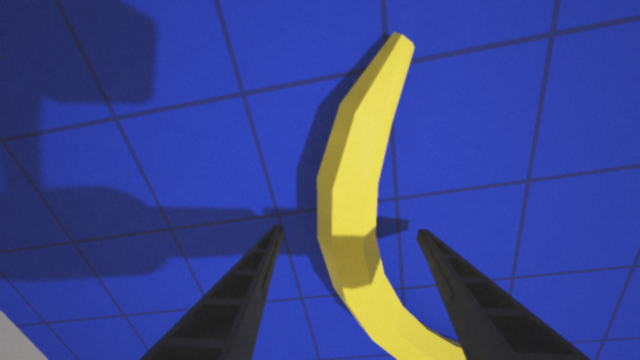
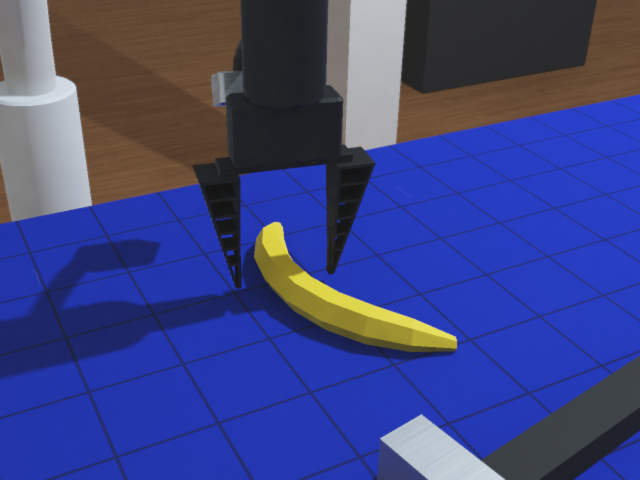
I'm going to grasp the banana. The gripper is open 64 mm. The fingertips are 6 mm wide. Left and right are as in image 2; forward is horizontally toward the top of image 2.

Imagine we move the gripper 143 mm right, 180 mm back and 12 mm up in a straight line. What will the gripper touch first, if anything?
The banana
